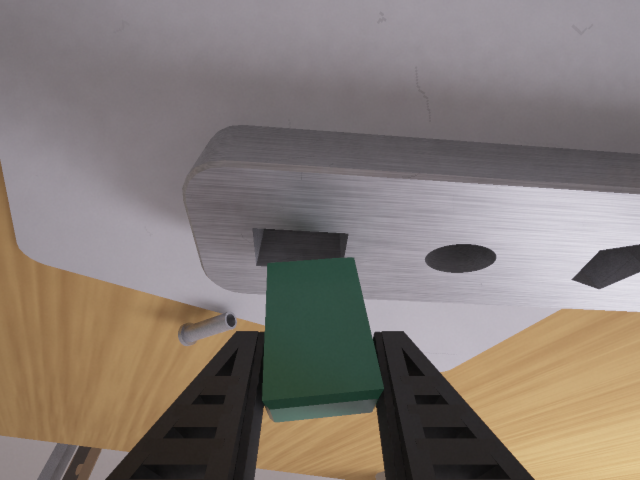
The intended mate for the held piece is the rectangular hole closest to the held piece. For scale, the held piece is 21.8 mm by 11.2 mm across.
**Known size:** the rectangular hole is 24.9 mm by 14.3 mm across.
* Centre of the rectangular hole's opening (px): [300, 250]
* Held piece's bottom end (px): [311, 270]
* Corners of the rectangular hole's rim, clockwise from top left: [252, 227], [348, 233], [342, 270], [256, 266]
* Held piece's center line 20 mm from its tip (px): [317, 341]
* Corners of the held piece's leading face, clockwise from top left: [272, 262], [348, 257], [346, 277], [276, 282]
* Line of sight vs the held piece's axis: 52°
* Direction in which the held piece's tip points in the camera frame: [-0.09, -0.71, 0.69]
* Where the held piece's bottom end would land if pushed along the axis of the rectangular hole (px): [311, 256]
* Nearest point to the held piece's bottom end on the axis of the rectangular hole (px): [299, 264]
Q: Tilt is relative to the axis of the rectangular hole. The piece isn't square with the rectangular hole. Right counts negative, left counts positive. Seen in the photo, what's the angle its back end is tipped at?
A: -6°
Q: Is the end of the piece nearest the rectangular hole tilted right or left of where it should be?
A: left
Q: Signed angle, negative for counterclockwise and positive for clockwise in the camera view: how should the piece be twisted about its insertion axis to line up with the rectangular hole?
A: 4°
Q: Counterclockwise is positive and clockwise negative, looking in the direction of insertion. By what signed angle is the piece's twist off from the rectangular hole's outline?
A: +4°
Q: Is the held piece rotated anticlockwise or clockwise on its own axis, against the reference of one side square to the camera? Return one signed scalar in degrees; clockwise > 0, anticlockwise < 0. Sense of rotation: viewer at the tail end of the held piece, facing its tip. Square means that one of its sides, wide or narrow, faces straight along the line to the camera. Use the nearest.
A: 2
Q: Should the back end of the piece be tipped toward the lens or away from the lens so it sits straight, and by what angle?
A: Toward the lens, 3°
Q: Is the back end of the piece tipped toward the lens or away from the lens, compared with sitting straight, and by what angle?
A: Away from the lens, 3°
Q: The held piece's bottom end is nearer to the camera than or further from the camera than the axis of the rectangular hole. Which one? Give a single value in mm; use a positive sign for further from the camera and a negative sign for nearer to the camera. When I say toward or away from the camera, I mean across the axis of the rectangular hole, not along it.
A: 2.3
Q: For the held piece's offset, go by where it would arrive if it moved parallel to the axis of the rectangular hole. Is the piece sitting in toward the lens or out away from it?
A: out
